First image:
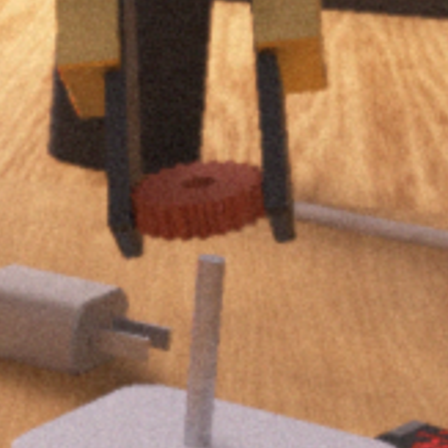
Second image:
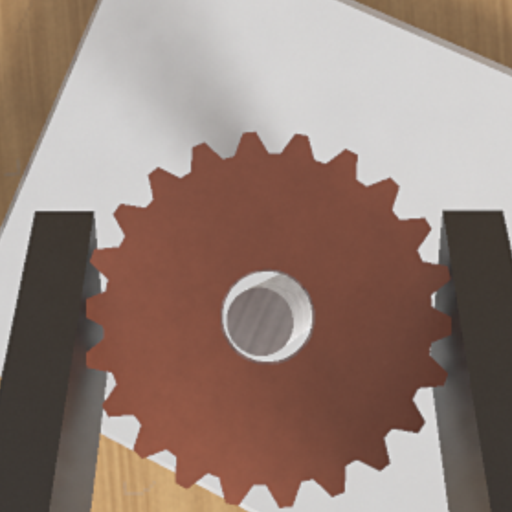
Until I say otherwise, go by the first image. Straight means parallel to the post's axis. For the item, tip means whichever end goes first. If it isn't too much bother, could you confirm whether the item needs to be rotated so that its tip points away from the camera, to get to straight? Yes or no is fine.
No

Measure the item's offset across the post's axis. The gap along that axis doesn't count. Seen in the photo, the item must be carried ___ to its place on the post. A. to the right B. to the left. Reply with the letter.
A

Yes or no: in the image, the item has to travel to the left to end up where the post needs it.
No

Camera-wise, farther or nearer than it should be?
Nearer

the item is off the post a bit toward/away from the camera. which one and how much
toward, 1.7 mm

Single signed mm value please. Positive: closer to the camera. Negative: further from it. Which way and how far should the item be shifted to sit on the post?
-1.7

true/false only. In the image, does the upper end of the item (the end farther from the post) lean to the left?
true
